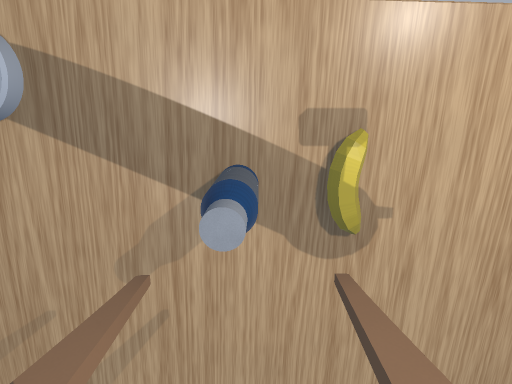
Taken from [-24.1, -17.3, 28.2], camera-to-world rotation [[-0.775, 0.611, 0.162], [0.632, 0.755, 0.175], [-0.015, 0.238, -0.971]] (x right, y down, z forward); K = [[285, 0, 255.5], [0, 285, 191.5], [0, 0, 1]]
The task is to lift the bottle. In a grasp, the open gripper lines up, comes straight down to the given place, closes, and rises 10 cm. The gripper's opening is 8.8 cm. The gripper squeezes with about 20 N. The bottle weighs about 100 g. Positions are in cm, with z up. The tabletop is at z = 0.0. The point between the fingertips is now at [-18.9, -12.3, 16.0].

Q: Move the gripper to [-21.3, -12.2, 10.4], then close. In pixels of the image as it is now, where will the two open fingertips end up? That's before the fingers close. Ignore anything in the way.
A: [209, 213] and [344, 211]

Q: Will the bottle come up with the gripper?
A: No

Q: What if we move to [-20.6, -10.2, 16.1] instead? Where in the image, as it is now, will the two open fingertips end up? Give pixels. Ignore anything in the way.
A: [204, 289] and [389, 288]

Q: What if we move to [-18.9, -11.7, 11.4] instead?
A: [183, 246] and [320, 244]

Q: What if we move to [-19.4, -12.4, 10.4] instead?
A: [185, 227] and [317, 226]

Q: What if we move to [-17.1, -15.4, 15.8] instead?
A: [79, 251] and [264, 249]
